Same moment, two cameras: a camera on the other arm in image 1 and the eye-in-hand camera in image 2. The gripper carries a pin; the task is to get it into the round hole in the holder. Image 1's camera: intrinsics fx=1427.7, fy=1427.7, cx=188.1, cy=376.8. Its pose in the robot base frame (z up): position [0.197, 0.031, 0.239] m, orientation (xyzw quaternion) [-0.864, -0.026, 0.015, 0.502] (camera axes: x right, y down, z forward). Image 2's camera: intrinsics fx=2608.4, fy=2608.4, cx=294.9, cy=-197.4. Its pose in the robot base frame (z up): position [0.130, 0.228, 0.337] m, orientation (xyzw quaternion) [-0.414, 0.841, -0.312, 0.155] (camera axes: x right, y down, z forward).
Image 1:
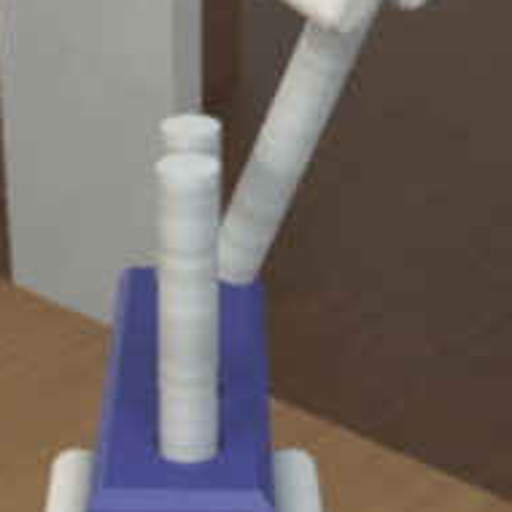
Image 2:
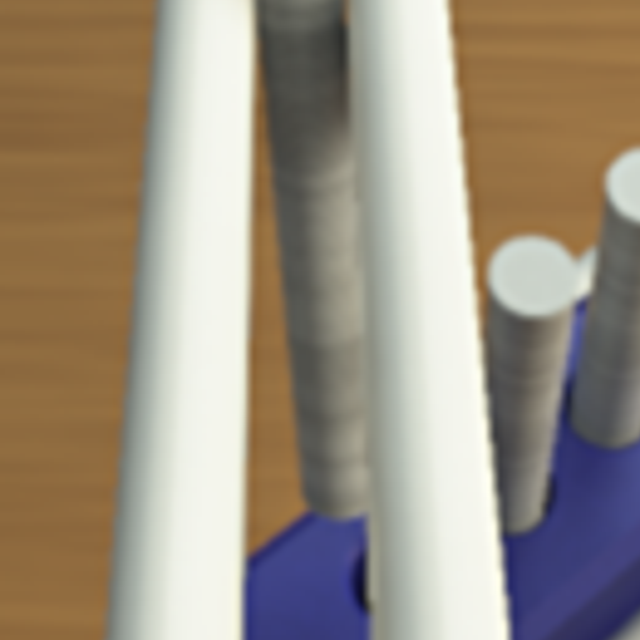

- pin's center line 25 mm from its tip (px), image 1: [314, 78]
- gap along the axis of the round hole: 0.9 cm
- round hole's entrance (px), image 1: [192, 341]
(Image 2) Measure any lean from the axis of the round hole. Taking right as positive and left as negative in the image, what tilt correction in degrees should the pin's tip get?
-6°
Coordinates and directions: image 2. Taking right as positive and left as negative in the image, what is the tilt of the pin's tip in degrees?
6°
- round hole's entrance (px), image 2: [395, 577]
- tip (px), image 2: [341, 489]
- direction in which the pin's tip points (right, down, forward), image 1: [-0.32, 0.72, 0.62]
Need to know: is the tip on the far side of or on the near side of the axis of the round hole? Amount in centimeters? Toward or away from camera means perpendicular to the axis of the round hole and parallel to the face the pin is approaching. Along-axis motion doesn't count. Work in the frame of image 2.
far side, 0.2 cm
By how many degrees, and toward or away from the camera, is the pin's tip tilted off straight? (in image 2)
21 degrees, toward the camera.
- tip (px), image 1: [231, 267]
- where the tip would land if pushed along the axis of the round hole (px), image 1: [230, 336]
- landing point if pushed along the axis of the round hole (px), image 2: [339, 545]
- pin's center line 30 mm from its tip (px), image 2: [311, 131]
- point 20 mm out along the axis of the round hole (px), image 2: [404, 444]
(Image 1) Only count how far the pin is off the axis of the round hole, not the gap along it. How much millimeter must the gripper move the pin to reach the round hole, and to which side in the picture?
4 mm to the left
